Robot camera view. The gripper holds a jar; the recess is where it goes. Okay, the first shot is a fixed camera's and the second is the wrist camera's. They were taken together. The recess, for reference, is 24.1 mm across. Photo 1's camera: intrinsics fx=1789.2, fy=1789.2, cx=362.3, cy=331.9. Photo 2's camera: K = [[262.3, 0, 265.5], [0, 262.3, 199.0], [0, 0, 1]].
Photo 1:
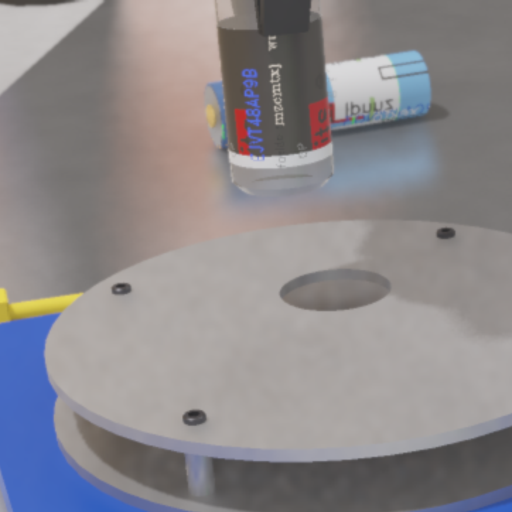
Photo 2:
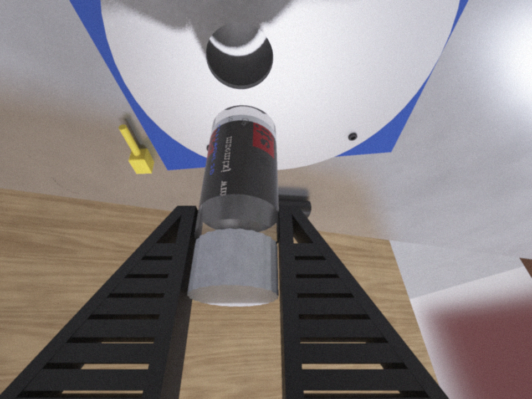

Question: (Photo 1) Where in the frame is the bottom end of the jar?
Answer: x=283, y=185
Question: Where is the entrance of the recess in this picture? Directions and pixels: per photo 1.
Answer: x=335, y=289
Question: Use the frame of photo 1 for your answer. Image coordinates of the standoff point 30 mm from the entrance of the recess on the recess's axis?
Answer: x=325, y=155
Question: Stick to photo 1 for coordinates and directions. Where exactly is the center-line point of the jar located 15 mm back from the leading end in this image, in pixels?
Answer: x=277, y=114
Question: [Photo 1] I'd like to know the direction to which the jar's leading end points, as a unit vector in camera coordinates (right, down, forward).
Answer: [0.07, 0.94, 0.33]
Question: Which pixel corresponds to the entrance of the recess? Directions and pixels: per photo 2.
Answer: x=240, y=59
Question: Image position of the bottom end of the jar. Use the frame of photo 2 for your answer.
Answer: x=244, y=127
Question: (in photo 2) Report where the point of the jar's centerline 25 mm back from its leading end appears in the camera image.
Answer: x=240, y=188
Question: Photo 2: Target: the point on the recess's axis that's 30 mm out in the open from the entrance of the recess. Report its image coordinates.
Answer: x=241, y=114
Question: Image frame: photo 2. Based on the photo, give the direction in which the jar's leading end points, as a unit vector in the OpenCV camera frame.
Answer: [0.00, -0.84, 0.55]
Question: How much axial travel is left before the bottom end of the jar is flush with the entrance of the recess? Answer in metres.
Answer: 0.0250 m
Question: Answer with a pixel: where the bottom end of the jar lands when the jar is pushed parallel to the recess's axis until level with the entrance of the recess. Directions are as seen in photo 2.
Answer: x=243, y=83
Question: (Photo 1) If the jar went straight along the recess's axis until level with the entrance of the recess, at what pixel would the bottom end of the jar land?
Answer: x=293, y=297
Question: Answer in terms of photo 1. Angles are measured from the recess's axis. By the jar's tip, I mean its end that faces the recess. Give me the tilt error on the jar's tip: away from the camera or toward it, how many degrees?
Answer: Toward the camera, 4°
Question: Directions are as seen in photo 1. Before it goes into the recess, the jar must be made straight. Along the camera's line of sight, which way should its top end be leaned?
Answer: Toward the camera
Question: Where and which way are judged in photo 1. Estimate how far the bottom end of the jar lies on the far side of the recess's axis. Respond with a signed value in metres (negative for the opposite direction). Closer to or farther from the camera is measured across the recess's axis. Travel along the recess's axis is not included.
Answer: -0.0025
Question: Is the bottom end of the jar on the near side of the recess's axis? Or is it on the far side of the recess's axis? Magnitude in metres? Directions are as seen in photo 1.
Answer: Near side, 0.0025 m
